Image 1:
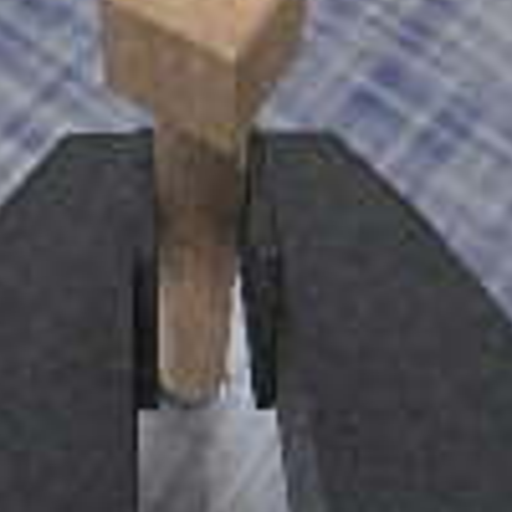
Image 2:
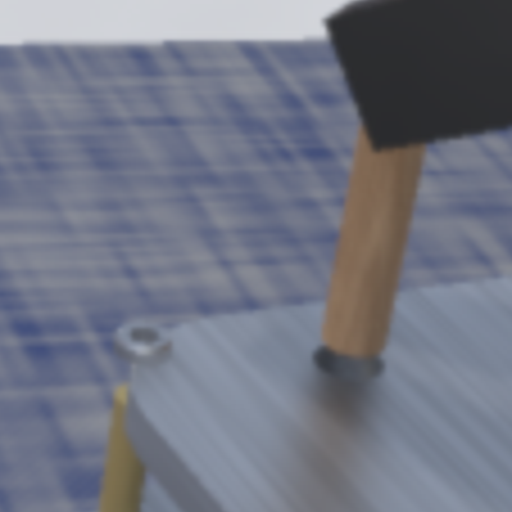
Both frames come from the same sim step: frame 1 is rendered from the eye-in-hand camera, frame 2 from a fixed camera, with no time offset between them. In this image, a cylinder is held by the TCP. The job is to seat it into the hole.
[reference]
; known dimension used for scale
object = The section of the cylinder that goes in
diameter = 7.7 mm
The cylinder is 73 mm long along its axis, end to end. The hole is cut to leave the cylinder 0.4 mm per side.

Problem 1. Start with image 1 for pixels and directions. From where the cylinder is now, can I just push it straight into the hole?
Yes. It's lined up and straight, so push it straight in.
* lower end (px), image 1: (192, 366)
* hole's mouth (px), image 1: (192, 376)
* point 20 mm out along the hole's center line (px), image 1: (194, 303)
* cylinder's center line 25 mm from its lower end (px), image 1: (196, 269)
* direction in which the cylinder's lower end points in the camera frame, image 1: [0.01, 0.47, 0.88]
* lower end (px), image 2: (353, 339)
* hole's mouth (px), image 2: (348, 361)
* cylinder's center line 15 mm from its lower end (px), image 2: (375, 226)
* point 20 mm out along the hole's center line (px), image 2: (378, 210)
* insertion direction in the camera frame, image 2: [-0.11, 0.85, 0.51]
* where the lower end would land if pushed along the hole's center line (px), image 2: (349, 361)
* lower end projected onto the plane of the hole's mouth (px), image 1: (192, 376)
